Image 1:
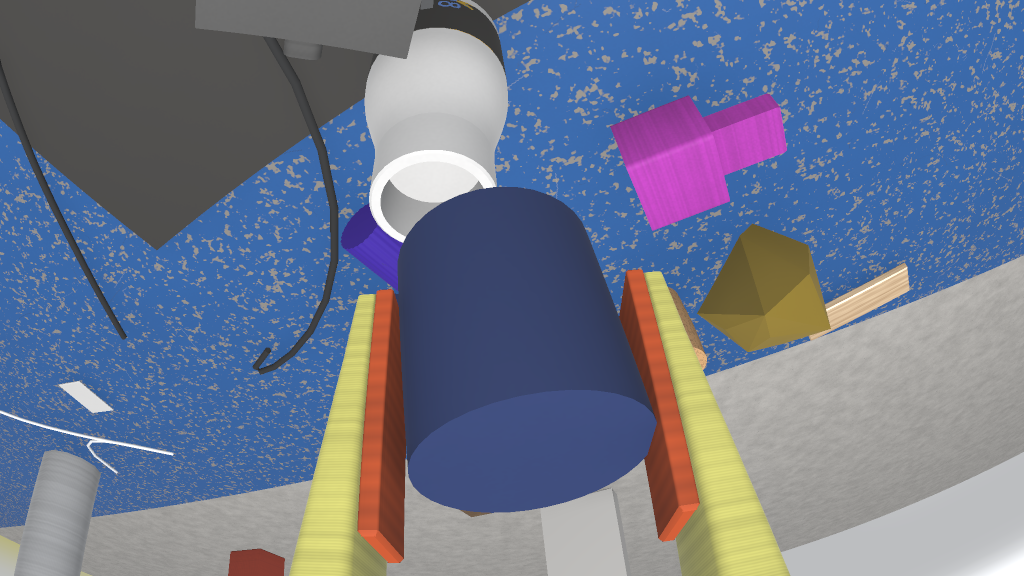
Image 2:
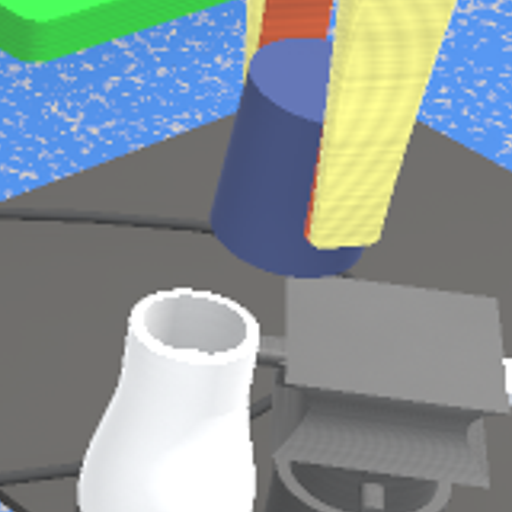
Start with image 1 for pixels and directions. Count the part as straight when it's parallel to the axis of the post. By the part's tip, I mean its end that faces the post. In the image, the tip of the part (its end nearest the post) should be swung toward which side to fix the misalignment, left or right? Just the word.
right
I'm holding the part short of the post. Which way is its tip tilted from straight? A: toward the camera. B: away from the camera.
B
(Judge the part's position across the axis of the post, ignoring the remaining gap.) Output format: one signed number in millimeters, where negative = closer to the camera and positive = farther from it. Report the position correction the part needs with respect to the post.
10.2
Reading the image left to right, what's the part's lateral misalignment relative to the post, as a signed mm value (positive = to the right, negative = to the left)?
+9.3 mm
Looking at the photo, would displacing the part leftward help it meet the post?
Yes
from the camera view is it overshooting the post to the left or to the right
to the right
